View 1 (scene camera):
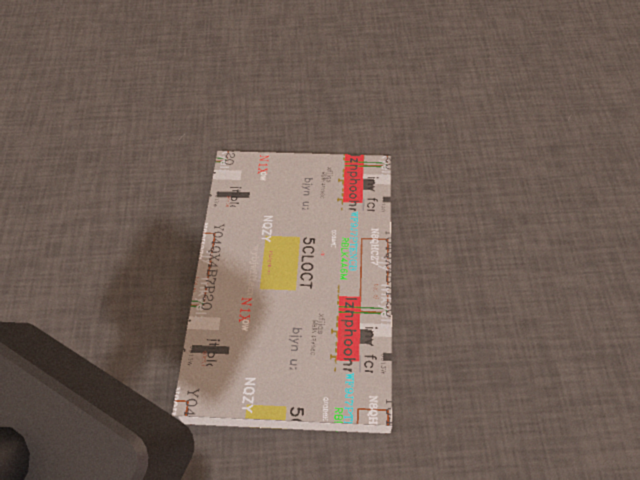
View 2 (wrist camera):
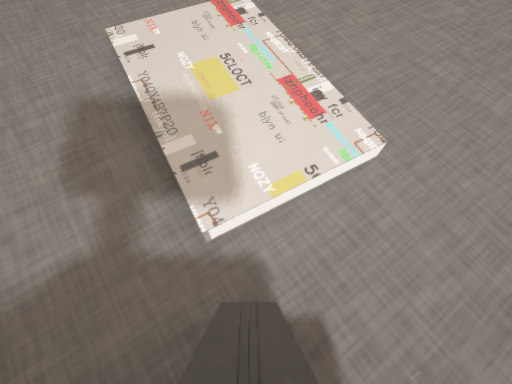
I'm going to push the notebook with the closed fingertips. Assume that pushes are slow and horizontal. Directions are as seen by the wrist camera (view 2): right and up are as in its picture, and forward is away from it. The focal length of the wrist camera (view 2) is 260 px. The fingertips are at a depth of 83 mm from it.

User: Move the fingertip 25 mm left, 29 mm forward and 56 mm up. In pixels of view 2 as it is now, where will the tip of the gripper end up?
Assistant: (192, 150)

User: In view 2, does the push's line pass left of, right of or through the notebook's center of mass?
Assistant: Left of it

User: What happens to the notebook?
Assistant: It slides, and turns clockwise by about 15° (seen from above).
